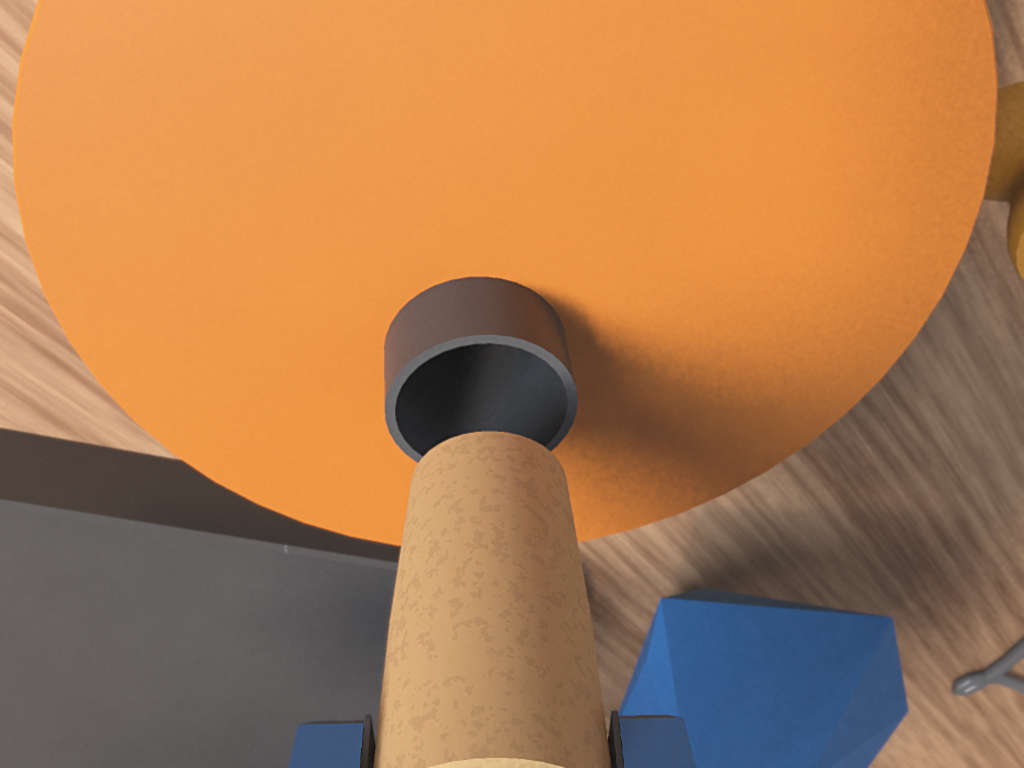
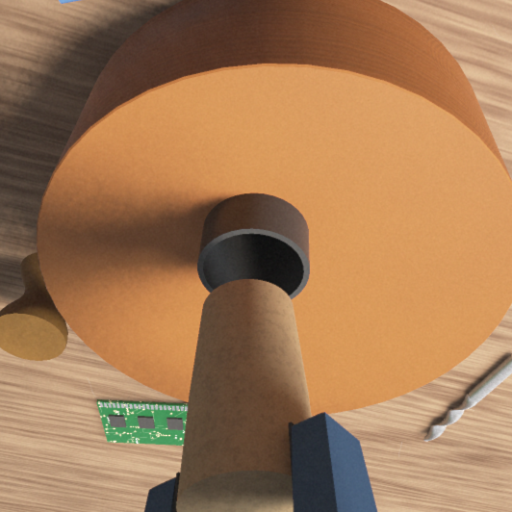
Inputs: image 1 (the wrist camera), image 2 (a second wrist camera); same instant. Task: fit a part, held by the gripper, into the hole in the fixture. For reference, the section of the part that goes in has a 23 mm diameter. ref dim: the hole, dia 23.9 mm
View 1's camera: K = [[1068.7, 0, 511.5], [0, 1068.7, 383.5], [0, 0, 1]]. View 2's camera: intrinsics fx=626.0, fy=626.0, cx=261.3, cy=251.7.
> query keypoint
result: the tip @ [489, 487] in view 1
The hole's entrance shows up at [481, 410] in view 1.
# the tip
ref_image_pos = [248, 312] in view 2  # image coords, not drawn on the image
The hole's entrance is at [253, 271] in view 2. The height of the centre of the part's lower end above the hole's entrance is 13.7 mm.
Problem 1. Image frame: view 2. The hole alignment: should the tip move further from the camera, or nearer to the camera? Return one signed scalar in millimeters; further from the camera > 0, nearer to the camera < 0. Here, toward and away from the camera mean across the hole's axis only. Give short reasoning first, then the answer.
View 2: tip at [248, 312], hole at [253, 271]
View 1: tip at [489, 487], hole at [481, 410]
Let g be the gap along the axis, d the offset away from view 2's camera, and s the offset to the right in view 2
s ≈ -0.6 mm
In view 2 it looks 9.1 mm out along the axis: 0.71 g + 0.71 d = 9.1
In view 1 it looks 10.1 mm out along the axis: 0.68 g - 0.53 d - 0.51 s = 10.1
Solving: g = 13.7 mm, d = -0.9 mm
=> 0.9
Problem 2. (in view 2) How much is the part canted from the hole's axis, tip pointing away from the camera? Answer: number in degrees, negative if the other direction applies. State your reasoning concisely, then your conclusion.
Tip at [248, 312]
30 mm back along its center line: [249, 430]
If it were straight, that would be at [239, 433]
The difference has a component of 3.4 px nearer to the camera
At about 2.88 px/mm, that's 3.4 / 2.88 = 1.2 mm
Its rear end leans asin(1.2 / 30) = 2° that way, so its tip points further from the camera
=> 2
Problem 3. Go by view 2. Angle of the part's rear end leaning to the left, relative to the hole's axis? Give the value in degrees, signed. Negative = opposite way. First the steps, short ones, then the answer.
Tip at [248, 312]
30 mm back along its center line: [249, 430]
If it were straight, that would be at [239, 433]
The difference has a component of 9.4 px to the right
At about 5.41 px/mm, that's 9.4 / 5.41 = 1.7 mm
Its rear end leans asin(1.7 / 30) = 3° that way, so its tip points to the left
=> -3
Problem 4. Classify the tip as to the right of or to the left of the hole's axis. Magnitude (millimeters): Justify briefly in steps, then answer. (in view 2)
Tip at [248, 312], hole at [253, 271]
Gap along the axis ≈ 13.7 mm
Pushed straight in, it lands at [251, 268]
Its miss has a component of 2.6 px to the left
Scale that way ≈ 4.22 px/mm
Offset = 2.6 / 4.22 = 0.6 mm
=> Left, 0.6 mm
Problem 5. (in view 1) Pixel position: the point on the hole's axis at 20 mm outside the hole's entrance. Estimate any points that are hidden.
[493, 519]
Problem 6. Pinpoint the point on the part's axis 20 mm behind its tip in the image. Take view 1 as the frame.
[490, 614]
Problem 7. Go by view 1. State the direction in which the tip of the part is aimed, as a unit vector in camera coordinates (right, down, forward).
[-0.02, -0.66, 0.75]
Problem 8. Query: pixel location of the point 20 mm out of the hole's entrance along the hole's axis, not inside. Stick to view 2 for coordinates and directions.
[249, 337]
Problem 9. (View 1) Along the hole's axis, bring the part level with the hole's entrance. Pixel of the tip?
[481, 415]
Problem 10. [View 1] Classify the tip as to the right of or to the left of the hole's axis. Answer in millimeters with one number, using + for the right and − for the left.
-0.1
